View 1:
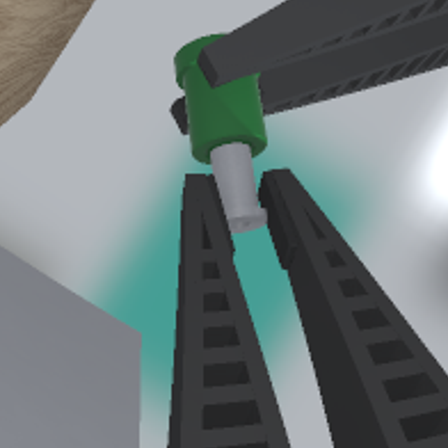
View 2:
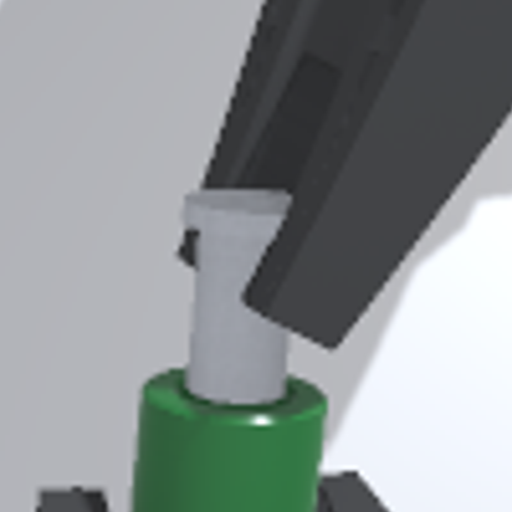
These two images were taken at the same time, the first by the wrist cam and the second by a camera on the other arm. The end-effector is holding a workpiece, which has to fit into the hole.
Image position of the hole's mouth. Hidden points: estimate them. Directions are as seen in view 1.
(230, 150)
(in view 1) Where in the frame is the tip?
(230, 151)
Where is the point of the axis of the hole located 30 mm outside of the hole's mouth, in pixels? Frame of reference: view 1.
(247, 284)
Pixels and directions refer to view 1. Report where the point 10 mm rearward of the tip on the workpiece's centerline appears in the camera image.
(236, 194)
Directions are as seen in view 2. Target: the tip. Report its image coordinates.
(235, 389)
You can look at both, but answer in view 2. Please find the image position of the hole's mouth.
(235, 390)
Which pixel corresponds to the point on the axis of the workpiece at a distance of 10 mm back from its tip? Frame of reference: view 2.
(245, 279)
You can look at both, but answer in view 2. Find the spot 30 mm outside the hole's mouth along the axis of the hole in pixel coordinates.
(261, 51)
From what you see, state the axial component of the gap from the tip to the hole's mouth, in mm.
0.1 mm
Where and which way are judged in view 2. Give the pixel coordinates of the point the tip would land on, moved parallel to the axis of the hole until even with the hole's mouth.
(235, 390)
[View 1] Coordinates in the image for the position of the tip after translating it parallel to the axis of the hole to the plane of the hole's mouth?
(230, 150)
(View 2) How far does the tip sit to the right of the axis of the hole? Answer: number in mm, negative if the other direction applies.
0.0
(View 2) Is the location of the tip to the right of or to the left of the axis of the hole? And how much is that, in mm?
0.0 mm
